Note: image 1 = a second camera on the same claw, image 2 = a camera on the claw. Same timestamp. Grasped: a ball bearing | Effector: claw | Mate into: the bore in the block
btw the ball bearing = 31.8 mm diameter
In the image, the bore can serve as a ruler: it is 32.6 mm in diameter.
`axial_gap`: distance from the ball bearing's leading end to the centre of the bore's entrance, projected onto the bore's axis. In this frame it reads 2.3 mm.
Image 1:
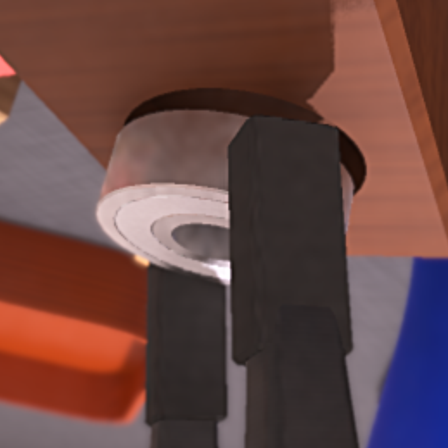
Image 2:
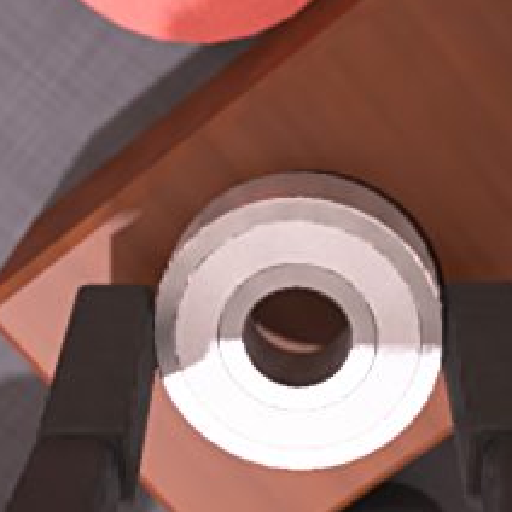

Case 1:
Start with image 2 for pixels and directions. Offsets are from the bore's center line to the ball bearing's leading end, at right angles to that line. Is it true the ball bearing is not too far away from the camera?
Yes
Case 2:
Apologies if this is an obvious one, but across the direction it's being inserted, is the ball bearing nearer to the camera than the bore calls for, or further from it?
nearer
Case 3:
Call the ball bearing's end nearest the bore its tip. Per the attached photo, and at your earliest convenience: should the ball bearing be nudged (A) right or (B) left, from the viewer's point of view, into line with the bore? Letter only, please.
A
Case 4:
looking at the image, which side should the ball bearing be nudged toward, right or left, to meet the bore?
right
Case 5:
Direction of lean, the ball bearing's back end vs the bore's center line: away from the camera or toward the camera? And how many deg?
0°
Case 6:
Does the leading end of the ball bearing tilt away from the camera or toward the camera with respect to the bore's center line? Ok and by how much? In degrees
0°
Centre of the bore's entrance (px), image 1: (243, 159)
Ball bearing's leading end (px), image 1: (233, 174)
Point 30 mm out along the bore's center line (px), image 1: (199, 378)
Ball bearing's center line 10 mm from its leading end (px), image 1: (217, 243)
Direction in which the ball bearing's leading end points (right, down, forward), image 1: [0.19, -0.90, 0.40]
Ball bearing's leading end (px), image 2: (301, 303)
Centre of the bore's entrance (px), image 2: (307, 302)
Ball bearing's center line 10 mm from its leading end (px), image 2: (297, 338)
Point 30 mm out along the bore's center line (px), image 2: (307, 424)
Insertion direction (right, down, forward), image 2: [0.01, -0.30, 0.95]
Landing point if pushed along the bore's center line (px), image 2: (301, 296)
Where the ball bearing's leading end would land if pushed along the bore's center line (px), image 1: (236, 159)
